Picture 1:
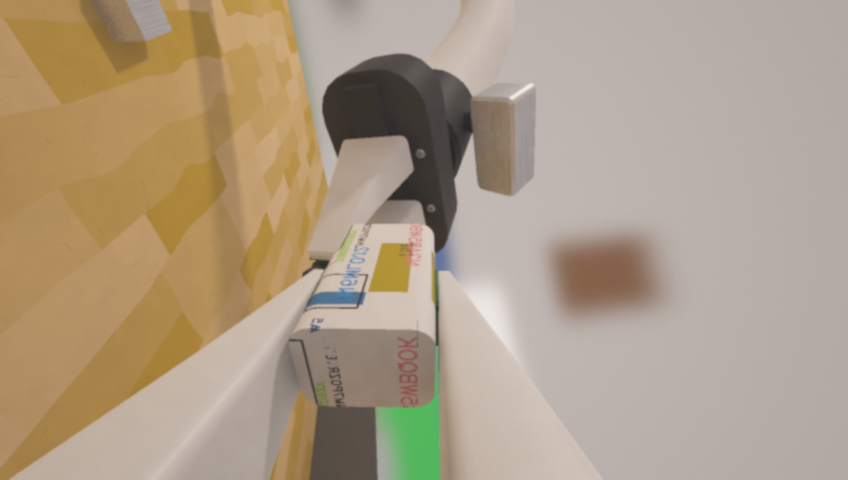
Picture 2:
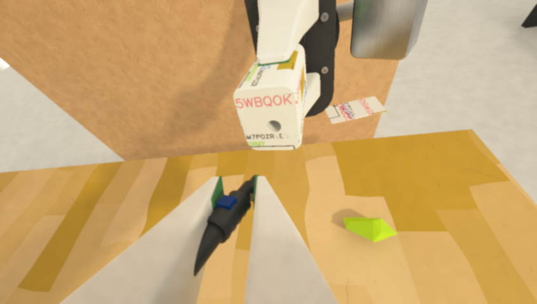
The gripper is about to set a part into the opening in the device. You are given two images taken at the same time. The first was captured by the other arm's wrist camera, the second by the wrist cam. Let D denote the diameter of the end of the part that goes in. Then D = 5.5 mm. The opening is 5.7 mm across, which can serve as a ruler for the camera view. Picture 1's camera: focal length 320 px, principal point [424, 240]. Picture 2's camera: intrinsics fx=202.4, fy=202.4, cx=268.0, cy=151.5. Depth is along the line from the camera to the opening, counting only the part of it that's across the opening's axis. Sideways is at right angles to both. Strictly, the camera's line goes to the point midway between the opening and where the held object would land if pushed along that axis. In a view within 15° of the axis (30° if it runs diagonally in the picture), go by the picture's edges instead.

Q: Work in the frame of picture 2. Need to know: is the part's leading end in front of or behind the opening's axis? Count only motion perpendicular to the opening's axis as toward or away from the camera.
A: behind
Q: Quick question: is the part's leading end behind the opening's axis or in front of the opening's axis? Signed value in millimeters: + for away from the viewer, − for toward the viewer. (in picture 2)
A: 32.9
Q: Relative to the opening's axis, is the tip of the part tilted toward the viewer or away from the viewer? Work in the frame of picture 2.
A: away
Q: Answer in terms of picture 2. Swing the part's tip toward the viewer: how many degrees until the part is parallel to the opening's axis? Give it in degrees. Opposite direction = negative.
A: 12.5
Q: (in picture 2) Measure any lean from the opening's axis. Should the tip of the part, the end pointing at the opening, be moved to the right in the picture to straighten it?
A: No
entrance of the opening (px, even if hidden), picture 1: [385, 249]
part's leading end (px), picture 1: [308, 277]
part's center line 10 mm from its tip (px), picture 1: [323, 267]
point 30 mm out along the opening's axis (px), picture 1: [393, 215]
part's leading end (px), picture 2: [257, 179]
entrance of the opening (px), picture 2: [273, 126]
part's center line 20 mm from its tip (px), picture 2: [237, 204]
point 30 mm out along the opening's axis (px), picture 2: [257, 185]
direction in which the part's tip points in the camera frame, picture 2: [0.38, -0.41, 0.83]
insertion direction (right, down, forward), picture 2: [0.18, -0.67, 0.72]
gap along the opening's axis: 1.9 mm
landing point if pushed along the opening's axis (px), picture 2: [258, 176]
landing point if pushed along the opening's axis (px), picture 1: [306, 280]
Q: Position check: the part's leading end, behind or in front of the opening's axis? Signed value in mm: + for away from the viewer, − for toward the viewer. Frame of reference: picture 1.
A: 25.4
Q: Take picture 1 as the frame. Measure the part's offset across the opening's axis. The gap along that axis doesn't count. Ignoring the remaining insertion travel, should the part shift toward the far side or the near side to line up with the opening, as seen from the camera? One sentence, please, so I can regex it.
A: It should shift toward the near side.
